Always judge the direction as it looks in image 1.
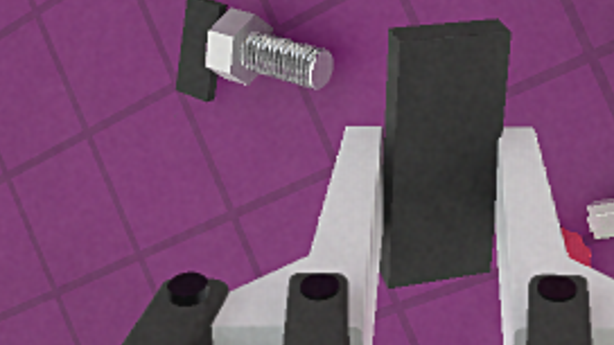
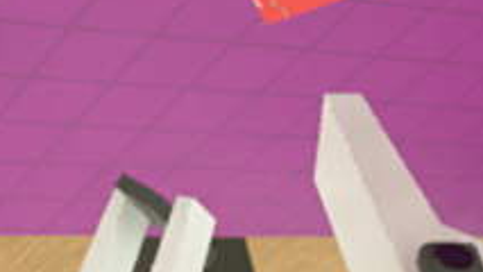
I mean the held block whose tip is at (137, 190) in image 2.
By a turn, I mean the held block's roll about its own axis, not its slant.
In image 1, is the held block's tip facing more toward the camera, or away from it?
Away

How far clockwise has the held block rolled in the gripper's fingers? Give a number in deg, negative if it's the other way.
-20

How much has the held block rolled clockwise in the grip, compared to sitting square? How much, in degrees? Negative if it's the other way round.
-20
